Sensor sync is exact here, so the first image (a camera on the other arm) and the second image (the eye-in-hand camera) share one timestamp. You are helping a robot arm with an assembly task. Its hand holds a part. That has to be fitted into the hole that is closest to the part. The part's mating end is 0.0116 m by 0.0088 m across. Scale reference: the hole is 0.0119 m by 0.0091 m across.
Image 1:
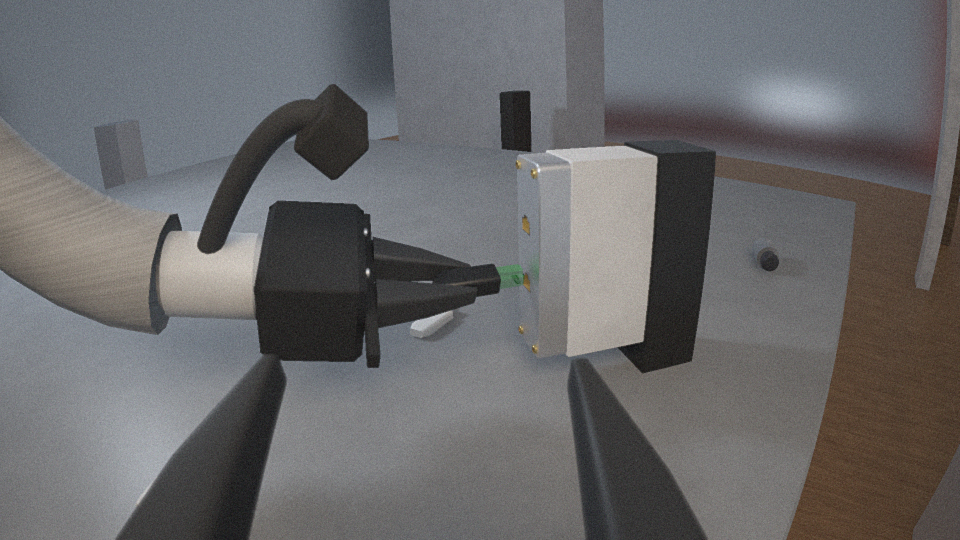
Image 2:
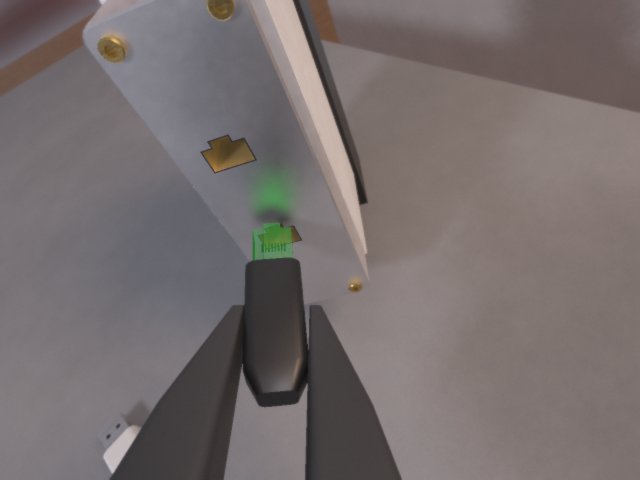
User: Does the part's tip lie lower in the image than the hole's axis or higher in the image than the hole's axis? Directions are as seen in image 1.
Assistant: higher
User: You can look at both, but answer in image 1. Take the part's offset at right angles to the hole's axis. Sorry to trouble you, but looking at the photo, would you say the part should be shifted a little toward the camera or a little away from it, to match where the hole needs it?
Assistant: away
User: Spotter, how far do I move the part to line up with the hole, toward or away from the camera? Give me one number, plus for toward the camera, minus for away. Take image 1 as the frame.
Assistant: -2.3 mm
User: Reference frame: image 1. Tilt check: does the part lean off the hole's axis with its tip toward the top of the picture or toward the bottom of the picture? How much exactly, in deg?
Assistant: 0 degrees
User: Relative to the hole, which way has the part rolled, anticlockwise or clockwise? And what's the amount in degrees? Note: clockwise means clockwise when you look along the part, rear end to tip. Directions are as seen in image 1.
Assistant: 19 degrees clockwise
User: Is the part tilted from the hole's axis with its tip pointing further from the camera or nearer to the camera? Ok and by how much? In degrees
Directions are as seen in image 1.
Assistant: 3 degrees further
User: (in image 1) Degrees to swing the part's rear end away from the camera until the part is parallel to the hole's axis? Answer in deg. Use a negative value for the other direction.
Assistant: 3
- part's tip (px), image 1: (520, 274)
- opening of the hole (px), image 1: (526, 282)
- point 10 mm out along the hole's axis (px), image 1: (510, 285)
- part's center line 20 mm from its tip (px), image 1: (488, 279)
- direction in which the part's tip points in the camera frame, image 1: [0.95, -0.14, 0.26]
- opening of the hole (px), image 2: (280, 237)
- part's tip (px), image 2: (272, 235)
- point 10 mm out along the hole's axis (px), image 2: (279, 261)
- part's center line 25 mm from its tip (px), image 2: (274, 301)
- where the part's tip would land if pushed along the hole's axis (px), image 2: (272, 226)
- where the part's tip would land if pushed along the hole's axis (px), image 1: (526, 273)
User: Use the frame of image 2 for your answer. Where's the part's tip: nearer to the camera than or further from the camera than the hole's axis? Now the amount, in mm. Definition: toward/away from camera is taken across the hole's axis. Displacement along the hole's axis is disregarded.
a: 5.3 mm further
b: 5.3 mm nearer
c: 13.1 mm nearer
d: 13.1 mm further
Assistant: b
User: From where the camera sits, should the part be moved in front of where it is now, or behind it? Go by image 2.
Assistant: behind
